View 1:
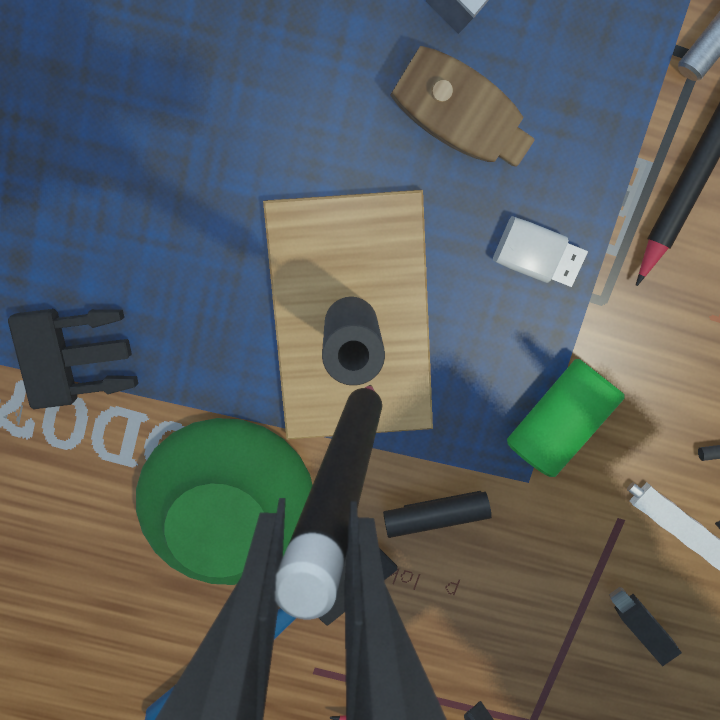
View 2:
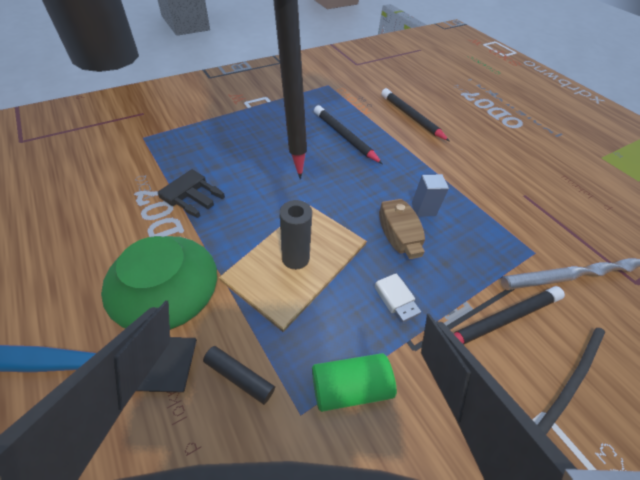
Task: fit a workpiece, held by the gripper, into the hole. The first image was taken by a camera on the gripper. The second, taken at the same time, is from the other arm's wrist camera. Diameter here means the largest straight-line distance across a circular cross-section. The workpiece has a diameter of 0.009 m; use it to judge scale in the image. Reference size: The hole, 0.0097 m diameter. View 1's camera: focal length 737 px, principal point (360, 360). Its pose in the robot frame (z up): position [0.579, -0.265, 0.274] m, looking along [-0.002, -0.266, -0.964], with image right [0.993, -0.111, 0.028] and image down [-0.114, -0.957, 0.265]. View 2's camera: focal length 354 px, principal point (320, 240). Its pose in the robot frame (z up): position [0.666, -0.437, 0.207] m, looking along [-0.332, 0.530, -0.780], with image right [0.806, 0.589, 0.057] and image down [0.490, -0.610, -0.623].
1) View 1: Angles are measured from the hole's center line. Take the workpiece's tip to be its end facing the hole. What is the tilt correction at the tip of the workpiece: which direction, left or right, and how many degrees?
Left, 7.5°
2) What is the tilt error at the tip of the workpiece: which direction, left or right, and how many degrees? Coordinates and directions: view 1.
Right, 7.5°
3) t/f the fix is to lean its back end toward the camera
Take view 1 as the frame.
false
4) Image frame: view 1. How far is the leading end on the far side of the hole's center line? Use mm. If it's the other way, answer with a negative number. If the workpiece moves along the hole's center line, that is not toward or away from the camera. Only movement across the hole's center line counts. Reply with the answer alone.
+1.4
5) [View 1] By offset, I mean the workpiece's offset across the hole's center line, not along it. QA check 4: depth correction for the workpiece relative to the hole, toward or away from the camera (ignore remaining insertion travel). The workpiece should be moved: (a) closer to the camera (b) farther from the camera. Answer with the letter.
a
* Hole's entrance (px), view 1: (353, 355)
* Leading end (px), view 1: (370, 386)
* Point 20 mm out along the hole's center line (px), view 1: (354, 374)
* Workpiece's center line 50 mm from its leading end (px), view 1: (348, 453)
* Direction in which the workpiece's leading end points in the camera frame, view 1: [0.10, -0.25, 0.96]
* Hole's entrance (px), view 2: (296, 211)
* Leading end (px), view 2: (300, 178)
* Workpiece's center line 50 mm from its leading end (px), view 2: (292, 81)
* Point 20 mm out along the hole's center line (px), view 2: (296, 186)
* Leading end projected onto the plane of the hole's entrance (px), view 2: (299, 215)
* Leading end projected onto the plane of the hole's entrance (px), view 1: (366, 358)
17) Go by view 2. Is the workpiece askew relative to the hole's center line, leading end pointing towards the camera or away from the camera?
Towards
